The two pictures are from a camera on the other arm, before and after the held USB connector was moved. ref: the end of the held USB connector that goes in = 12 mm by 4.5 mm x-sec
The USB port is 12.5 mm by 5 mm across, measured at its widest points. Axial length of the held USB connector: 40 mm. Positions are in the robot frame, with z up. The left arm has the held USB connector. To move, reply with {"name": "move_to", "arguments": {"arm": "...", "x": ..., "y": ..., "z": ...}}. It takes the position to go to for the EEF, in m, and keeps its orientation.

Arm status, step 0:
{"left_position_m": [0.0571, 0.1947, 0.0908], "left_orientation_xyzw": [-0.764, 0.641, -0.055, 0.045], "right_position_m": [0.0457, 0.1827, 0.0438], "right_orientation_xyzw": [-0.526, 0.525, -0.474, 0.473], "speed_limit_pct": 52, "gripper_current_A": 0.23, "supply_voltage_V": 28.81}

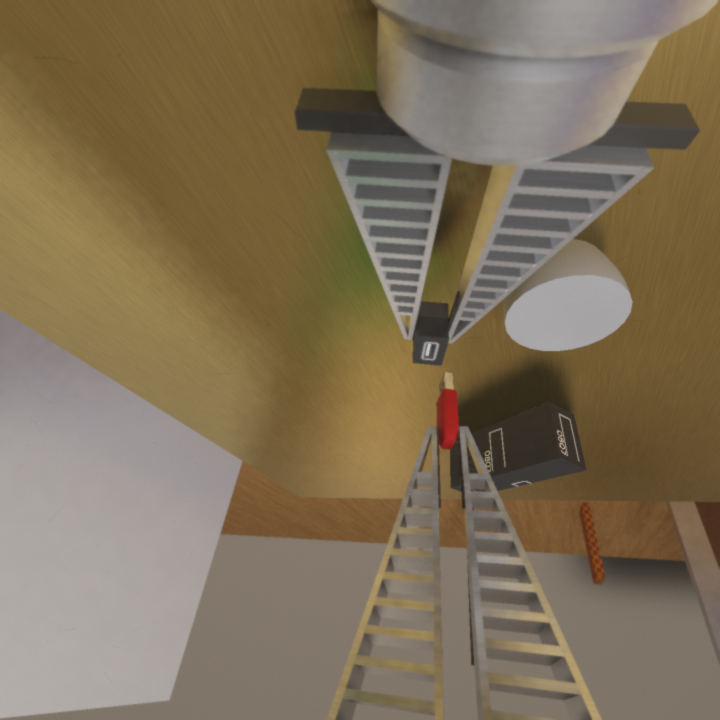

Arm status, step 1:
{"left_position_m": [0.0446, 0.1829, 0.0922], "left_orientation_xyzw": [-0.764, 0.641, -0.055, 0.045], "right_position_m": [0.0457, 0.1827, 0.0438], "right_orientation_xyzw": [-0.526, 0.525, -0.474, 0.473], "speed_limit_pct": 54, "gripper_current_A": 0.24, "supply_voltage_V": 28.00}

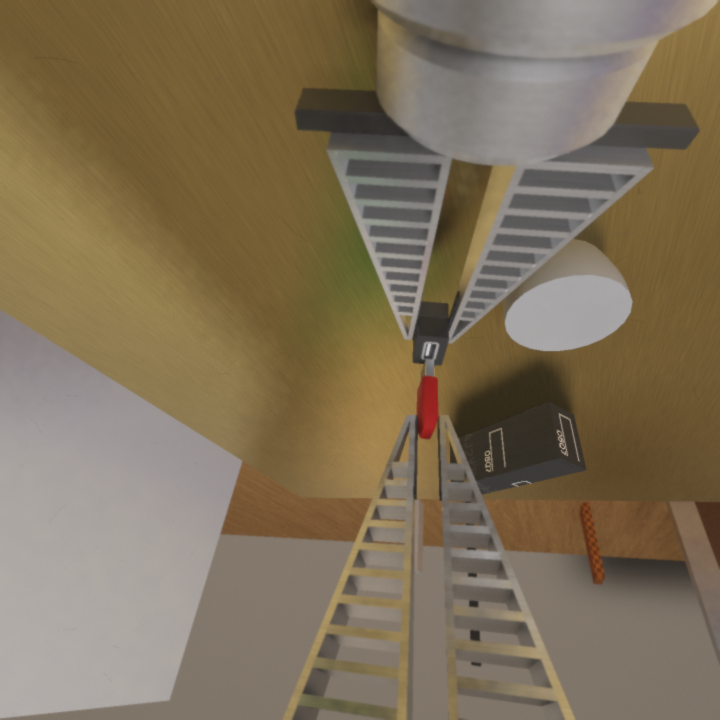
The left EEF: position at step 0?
[0.0571, 0.1947, 0.0908]
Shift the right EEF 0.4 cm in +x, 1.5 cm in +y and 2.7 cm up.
{"name": "move_to", "arguments": {"arm": "right", "x": 0.0497, "y": 0.1977, "z": 0.0708}}
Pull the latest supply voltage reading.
28.00 V
